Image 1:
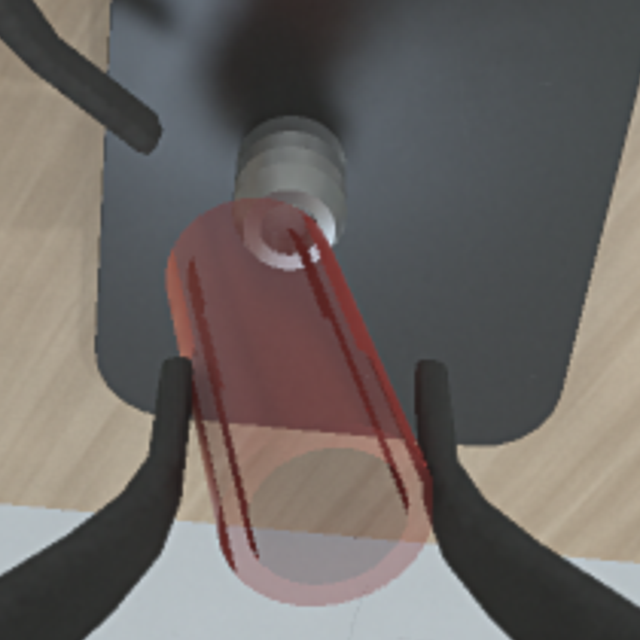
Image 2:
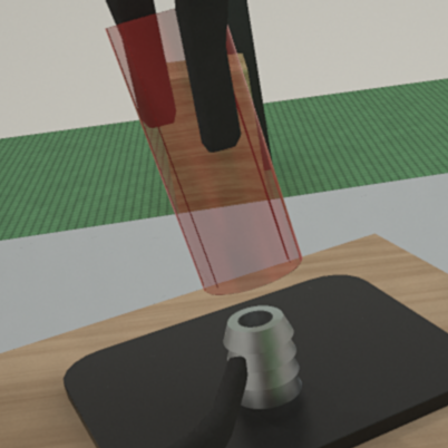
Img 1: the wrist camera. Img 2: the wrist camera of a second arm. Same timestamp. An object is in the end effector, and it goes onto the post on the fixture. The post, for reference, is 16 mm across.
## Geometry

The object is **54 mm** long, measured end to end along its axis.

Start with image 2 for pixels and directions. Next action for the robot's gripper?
Swing the object's tail end 8.6° right and 7.2° towards the camera, pivoting on its leading end. Shift the object 1.4 mm left and 4.7 mm away from the camera. Then slide it straight on.
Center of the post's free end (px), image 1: x=289, y=230
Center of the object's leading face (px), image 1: x=250, y=274
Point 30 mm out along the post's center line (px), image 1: x=285, y=354
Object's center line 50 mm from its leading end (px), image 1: x=320, y=495
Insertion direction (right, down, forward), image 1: [0.03, -0.54, 0.84]
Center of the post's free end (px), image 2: x=255, y=318
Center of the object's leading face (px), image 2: x=253, y=273
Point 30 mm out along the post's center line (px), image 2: x=232, y=191
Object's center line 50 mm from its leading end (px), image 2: x=169, y=33
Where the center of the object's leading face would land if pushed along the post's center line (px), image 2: x=263, y=327
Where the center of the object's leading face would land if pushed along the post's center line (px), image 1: x=253, y=224
